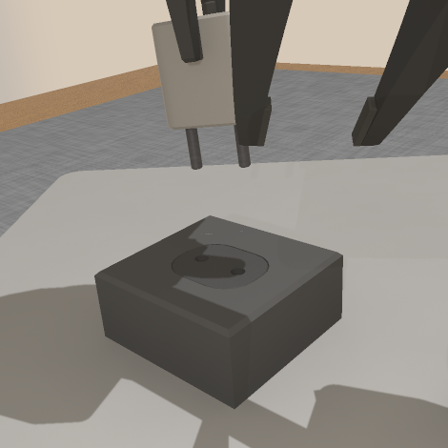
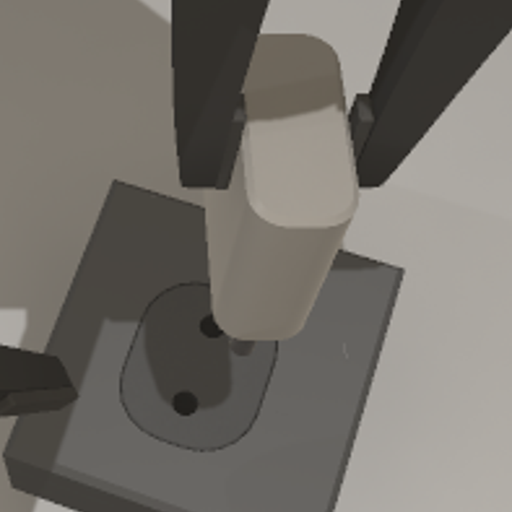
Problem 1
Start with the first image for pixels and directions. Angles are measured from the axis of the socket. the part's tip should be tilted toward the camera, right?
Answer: no
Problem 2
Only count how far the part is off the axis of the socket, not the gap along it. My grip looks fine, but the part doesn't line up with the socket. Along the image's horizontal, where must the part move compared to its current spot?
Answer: To the left of it.
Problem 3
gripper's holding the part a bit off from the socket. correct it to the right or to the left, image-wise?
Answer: to the left
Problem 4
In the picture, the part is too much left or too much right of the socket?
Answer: Too much right
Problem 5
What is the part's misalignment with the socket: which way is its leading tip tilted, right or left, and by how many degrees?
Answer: Right, 4 degrees
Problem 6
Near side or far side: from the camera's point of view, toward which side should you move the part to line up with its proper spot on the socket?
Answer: Near side
